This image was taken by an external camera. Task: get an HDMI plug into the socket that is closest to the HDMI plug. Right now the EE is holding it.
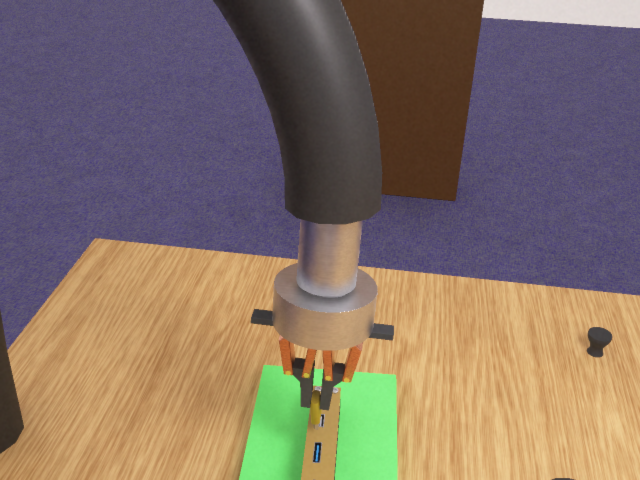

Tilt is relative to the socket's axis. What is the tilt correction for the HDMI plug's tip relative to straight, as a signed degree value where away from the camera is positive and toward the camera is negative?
-6.4°
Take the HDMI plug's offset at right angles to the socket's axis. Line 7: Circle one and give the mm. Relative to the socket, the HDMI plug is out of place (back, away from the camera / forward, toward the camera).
Forward, toward the camera, 6 mm
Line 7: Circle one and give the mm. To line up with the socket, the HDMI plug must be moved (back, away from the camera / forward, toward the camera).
Back, away from the camera, 6 mm
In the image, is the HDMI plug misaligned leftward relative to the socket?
Yes
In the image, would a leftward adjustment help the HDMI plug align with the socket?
No
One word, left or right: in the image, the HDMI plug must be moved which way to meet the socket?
right
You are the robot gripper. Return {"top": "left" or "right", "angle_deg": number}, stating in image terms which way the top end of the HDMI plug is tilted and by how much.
{"top": "left", "angle_deg": 2.6}
